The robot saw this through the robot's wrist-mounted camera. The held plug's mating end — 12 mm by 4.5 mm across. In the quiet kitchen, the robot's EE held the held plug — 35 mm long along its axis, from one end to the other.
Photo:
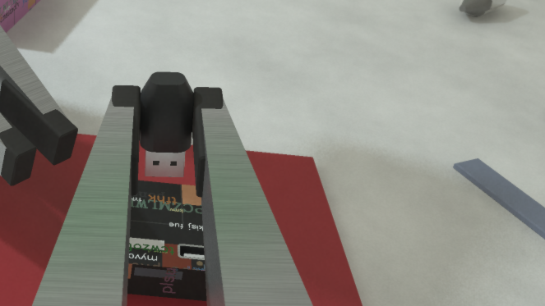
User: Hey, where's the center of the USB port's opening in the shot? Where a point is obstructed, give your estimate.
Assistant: [198, 252]

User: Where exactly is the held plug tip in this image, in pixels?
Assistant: [164, 172]

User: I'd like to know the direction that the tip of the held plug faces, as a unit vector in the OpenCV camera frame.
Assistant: [-0.01, 0.83, 0.55]

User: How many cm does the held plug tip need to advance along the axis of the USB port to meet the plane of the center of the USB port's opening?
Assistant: 3.2 cm

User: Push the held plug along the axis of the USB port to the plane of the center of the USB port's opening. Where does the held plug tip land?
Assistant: [152, 250]

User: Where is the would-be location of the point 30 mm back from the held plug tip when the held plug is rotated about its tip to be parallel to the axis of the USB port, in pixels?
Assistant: [177, 89]

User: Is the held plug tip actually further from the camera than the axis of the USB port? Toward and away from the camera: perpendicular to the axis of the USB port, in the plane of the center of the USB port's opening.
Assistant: No

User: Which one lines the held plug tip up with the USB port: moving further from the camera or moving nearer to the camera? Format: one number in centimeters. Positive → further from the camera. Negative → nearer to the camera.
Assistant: +0.3

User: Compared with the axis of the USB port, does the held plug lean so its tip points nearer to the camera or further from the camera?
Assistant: Further

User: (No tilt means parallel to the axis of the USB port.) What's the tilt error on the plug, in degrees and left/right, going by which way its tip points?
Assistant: 5° right

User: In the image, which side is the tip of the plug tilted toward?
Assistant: Right
